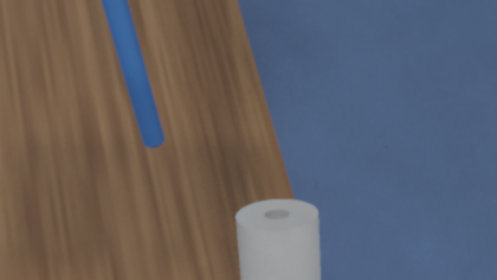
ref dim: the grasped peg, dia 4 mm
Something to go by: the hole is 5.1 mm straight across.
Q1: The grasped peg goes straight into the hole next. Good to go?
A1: Not yet. Swing the grasped peg's rear end 6° right and 14° away from the camera, pivoting on its leading end. Move the grasped peg 22.1 mm right and 5.4 mm away from the camera. Then slide it straight in.
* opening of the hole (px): [276, 214]
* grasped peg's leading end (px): [155, 144]
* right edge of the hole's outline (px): [289, 213]
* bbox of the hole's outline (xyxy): [264, 209, 289, 219]
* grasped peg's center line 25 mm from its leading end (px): [118, 13]
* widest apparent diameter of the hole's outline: 25 px
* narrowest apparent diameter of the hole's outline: 10 px
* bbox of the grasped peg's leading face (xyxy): [147, 140, 162, 148]
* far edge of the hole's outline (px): [275, 209]
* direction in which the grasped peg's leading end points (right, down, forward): [0.16, 0.81, 0.57]
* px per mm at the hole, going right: 4.9
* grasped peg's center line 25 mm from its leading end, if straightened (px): [137, 3]
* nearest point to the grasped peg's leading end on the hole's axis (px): [271, 126]
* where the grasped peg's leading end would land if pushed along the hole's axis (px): [166, 235]
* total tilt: 15°
